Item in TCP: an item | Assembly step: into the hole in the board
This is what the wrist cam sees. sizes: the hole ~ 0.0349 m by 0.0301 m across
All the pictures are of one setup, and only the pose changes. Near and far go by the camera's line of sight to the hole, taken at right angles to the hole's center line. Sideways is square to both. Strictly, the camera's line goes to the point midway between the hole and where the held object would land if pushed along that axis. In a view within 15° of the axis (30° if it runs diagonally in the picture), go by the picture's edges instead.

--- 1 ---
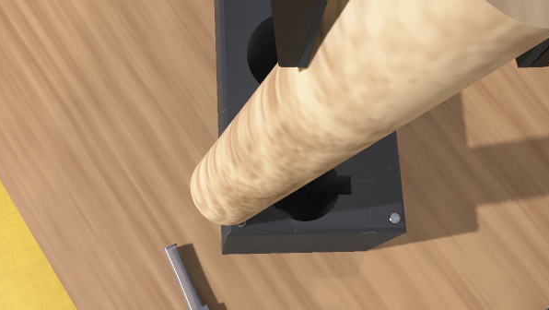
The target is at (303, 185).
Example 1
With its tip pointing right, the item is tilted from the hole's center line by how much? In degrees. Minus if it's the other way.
-14

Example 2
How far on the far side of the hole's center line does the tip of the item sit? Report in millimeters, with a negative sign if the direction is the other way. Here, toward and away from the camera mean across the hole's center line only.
-16.4

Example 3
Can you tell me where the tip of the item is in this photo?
(226, 189)

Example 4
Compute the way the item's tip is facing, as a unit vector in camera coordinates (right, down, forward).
[-0.27, 0.16, 0.95]

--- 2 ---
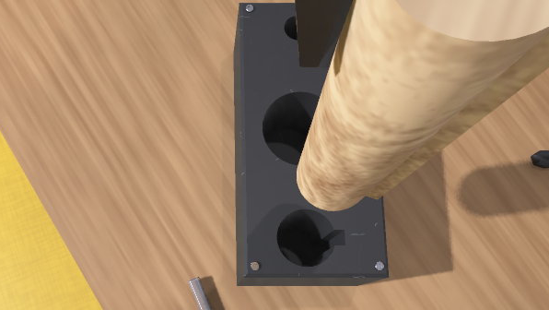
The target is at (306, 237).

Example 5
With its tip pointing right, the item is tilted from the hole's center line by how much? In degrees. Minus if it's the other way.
7

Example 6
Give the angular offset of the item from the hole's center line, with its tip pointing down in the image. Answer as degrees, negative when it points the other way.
-4

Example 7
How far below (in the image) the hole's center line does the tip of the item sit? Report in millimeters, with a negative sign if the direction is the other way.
-16.0

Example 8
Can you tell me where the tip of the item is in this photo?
(333, 175)

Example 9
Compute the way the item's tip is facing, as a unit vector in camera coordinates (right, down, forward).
[0.12, 0.10, 0.99]

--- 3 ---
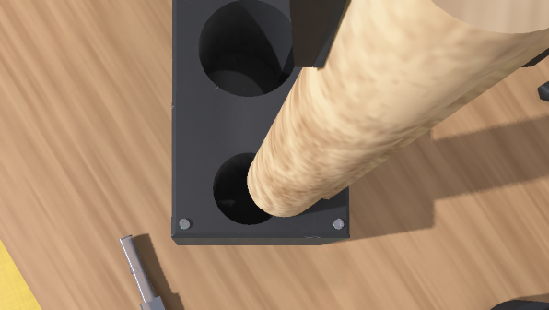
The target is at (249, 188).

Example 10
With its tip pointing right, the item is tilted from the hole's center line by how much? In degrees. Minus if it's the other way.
-3

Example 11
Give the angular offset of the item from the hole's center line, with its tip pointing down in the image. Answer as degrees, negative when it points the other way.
4

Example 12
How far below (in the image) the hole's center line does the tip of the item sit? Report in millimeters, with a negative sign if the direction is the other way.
-2.7

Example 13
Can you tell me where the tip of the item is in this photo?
(283, 181)

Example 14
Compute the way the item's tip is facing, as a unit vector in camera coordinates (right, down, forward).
[-0.06, 0.12, 0.99]

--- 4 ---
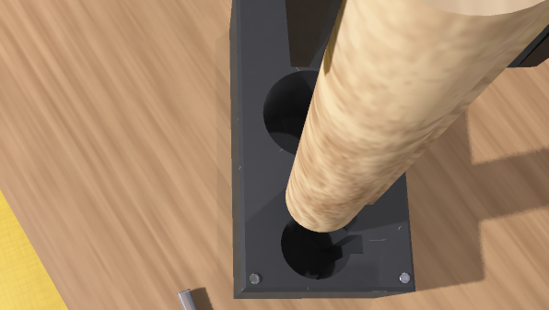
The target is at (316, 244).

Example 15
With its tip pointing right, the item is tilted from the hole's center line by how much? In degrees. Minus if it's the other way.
5

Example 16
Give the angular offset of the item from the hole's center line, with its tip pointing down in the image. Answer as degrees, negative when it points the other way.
1

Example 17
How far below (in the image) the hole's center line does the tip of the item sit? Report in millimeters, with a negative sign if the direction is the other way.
-17.5

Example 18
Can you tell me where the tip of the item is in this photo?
(322, 196)

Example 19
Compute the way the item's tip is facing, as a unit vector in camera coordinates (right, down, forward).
[0.09, 0.19, 0.98]

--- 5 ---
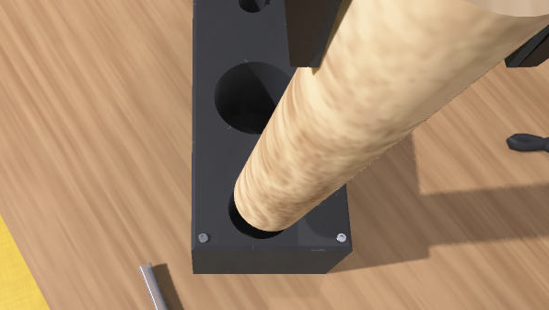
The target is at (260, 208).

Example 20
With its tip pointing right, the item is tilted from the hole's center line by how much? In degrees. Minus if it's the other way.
-8

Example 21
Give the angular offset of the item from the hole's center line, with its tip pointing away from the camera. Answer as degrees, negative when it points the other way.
3

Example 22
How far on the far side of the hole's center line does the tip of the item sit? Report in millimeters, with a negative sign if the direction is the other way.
-4.3

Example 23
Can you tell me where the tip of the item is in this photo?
(269, 195)

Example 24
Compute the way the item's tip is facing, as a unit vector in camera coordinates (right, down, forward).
[-0.10, 0.18, 0.98]

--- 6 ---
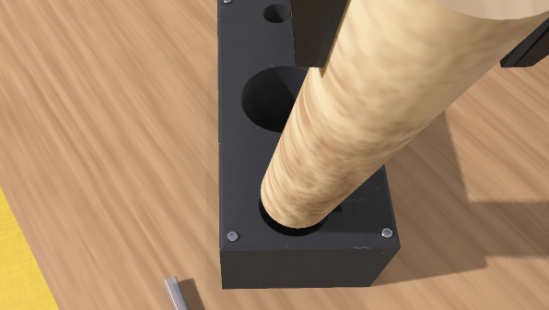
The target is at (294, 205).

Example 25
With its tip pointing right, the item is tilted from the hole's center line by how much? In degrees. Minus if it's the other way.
-8

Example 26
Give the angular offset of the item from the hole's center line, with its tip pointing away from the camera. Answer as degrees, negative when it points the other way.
13

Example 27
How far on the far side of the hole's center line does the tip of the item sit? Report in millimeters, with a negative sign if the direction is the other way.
0.1

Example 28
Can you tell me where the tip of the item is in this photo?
(297, 192)

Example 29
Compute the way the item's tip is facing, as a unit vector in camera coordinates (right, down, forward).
[0.00, 0.17, 0.99]

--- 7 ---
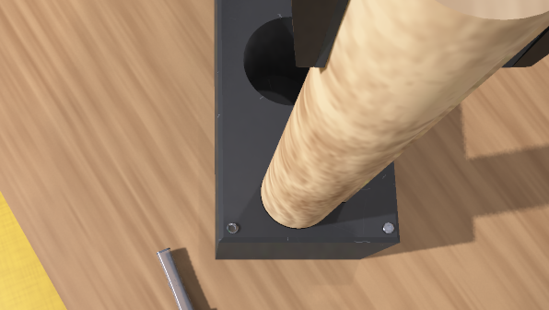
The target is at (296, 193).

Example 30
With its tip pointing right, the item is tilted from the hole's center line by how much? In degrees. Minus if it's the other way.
0

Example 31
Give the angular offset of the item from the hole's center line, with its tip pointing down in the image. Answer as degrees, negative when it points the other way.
0

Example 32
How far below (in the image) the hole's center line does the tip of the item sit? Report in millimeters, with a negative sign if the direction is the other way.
0.0

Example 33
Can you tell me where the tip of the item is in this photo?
(297, 192)

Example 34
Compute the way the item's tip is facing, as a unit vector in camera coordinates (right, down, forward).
[0.00, 0.17, 0.99]

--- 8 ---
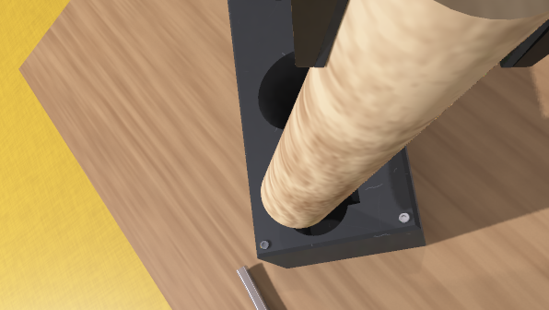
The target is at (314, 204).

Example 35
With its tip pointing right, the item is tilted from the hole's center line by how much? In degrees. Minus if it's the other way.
-29

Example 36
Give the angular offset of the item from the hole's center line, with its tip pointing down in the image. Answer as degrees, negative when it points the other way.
0

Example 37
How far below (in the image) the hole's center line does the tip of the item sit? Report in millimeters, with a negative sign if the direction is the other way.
2.3

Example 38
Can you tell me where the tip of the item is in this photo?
(297, 192)

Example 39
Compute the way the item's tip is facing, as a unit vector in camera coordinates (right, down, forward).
[0.00, 0.17, 0.99]
